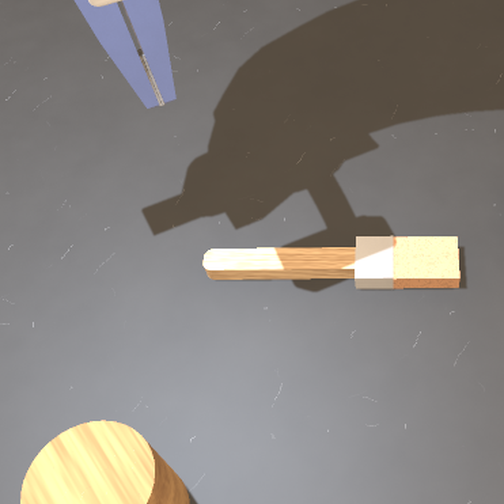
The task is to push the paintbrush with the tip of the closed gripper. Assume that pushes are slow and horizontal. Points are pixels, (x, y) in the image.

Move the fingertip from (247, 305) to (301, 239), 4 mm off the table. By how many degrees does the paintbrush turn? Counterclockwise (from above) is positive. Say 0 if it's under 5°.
-30
